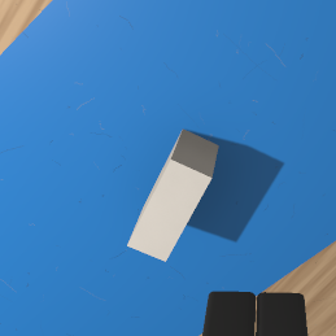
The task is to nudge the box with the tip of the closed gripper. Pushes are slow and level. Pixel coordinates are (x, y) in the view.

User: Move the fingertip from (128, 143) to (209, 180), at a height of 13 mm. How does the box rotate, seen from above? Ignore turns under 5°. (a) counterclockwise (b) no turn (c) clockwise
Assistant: c
